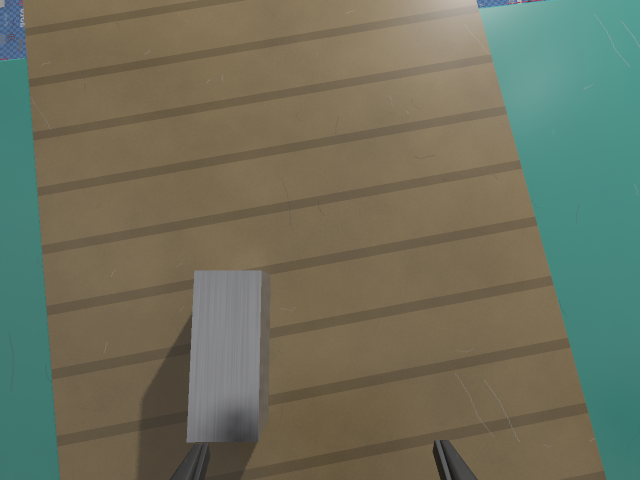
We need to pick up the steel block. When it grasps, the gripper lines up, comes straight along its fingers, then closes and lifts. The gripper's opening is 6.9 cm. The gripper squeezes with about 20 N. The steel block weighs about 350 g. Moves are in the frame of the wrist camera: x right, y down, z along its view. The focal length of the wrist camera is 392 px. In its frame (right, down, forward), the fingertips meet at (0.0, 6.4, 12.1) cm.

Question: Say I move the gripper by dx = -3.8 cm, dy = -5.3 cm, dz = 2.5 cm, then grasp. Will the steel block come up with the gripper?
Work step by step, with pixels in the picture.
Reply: Open fingertips: (125, 270) and (311, 267)
Their height above the table: 3.3 cm
Way in: clear.
Between the pads: nothing. They close 0.6 cm to the side of it.
Answer: No.

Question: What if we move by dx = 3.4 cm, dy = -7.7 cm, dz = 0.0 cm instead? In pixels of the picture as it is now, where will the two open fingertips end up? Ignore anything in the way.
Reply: (319, 198) and (542, 195)

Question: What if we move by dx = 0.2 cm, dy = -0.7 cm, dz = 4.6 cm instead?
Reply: (244, 375) and (405, 372)

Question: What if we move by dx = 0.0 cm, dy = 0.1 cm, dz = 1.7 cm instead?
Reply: (223, 425) and (419, 421)

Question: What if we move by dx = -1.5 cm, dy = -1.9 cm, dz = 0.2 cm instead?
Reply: (164, 383) and (384, 380)
